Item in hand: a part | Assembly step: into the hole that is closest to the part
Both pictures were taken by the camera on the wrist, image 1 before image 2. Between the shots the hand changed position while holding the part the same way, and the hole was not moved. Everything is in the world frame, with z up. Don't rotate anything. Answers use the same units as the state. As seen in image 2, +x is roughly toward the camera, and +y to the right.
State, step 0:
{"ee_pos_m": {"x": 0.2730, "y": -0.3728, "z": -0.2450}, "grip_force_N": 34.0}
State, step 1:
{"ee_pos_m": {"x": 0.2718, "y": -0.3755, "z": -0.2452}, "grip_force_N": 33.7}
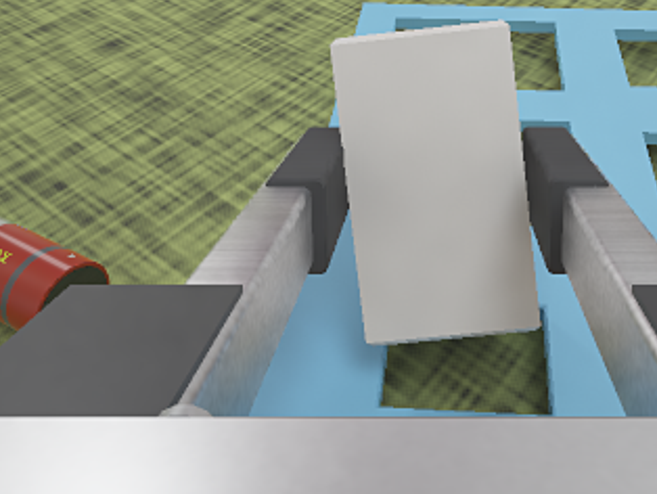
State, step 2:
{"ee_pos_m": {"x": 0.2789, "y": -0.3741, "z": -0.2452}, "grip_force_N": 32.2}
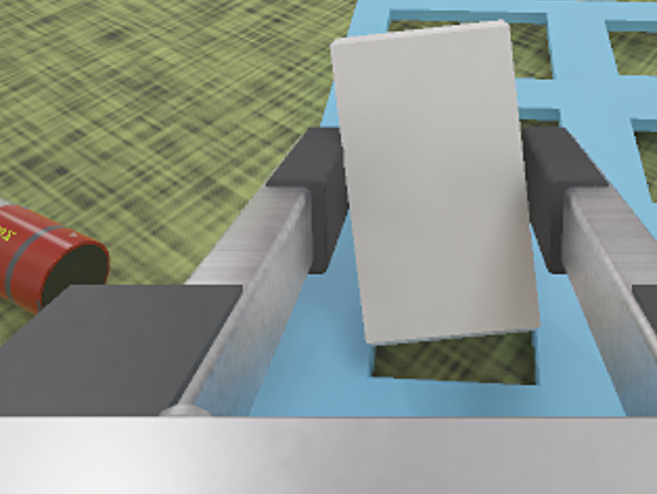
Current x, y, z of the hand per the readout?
{"x": 0.2789, "y": -0.3741, "z": -0.2452}
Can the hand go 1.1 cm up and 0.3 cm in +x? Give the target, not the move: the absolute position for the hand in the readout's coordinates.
{"x": 0.2819, "y": -0.3741, "z": -0.2342}
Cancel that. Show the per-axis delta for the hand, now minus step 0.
{"x": 0.0059, "y": -0.0013, "z": -0.0002}
